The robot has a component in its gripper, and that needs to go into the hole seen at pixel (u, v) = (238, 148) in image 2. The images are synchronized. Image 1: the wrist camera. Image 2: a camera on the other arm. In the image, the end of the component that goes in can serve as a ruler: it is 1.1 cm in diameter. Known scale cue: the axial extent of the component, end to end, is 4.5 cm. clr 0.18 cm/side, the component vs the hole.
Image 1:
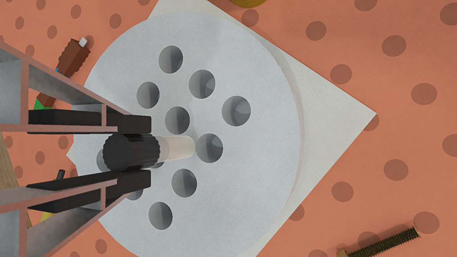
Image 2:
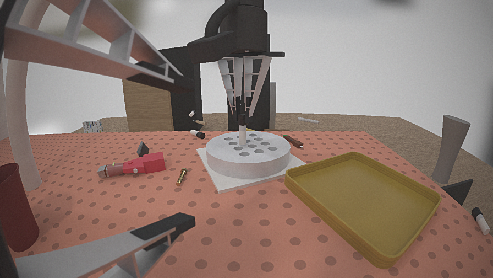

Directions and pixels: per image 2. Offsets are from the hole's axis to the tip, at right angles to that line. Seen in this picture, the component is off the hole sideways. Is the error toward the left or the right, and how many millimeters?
Toward the right, 6 mm
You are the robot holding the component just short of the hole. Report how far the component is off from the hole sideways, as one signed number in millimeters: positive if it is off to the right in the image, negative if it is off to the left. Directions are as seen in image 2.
+6 mm
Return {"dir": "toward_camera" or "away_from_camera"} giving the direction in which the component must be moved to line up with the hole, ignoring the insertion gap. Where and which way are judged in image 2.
{"dir": "toward_camera"}
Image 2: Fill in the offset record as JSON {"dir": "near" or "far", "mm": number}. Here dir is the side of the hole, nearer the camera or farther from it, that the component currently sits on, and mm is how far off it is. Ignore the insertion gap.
{"dir": "far", "mm": 9}
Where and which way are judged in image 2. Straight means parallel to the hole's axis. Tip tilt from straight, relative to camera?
3° toward the camera.
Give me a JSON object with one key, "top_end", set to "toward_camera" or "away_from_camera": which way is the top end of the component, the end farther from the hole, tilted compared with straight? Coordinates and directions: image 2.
{"top_end": "away_from_camera"}
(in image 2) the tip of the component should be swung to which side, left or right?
right
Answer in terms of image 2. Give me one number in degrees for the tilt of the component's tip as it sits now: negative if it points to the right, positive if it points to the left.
+2°
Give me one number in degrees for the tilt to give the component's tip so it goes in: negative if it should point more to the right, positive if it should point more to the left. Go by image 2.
-2°
